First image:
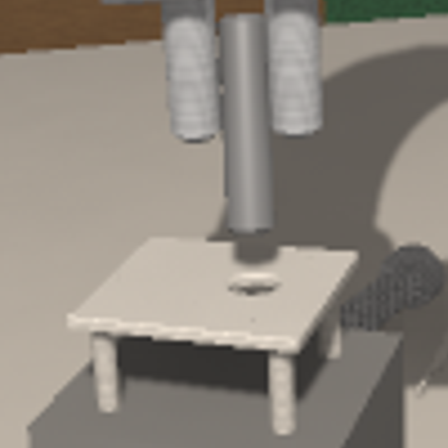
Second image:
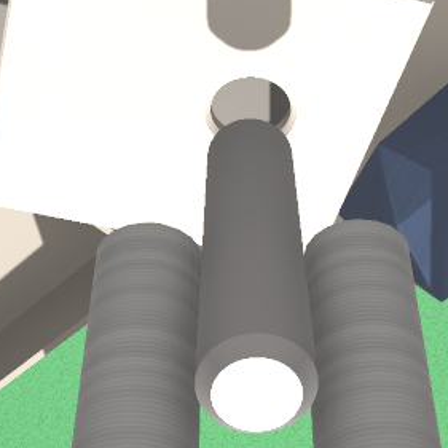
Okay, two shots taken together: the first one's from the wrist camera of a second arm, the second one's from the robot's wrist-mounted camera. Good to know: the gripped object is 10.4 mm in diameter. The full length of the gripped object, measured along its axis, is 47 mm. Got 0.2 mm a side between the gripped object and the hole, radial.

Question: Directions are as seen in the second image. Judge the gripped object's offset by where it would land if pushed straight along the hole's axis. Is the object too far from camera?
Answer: No
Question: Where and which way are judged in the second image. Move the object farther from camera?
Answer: Yes
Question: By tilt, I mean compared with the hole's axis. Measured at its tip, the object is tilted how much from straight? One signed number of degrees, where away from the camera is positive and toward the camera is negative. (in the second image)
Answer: +14°
